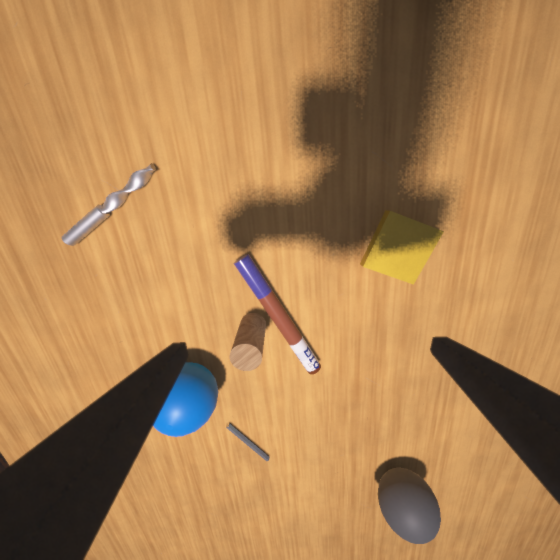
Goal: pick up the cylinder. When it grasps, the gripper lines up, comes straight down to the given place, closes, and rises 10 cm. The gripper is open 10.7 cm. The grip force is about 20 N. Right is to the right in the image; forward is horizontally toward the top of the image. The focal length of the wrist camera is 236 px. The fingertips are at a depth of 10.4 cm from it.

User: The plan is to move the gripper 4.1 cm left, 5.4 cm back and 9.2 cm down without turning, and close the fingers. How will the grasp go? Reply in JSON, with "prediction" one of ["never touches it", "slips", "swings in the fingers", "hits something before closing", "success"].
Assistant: {"prediction": "success"}

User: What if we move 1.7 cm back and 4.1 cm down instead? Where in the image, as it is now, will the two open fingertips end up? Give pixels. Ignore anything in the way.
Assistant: [215, 332] and [385, 328]

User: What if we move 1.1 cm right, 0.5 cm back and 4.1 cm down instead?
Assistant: [231, 315] and [407, 310]

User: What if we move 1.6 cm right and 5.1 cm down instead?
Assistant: [242, 301] and [409, 297]

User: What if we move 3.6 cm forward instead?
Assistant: [175, 270] and [451, 262]
